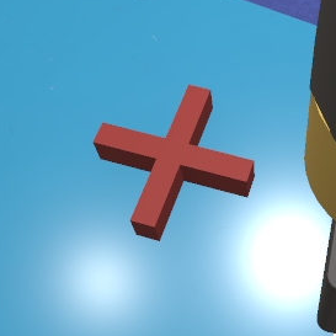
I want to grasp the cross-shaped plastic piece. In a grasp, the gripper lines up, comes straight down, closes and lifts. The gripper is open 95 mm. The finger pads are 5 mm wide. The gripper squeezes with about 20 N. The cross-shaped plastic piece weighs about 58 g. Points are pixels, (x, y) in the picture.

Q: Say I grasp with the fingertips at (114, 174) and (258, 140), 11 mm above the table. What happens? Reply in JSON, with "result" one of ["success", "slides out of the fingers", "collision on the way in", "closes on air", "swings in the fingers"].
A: {"result": "success"}
